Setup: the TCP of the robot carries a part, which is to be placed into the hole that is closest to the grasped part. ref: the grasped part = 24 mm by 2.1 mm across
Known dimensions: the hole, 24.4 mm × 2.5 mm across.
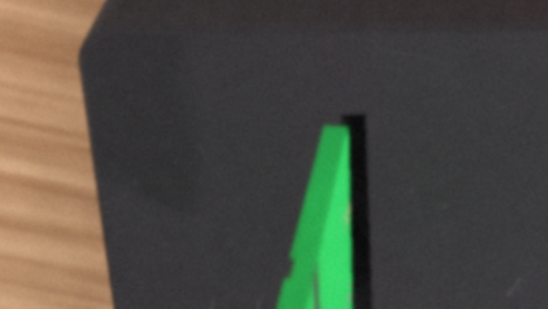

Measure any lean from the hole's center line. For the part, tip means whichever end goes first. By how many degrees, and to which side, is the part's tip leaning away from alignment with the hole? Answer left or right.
4 degrees, right
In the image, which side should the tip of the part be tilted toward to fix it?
Left
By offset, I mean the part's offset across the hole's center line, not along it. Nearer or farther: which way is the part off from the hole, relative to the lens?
Nearer
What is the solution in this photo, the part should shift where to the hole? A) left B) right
B
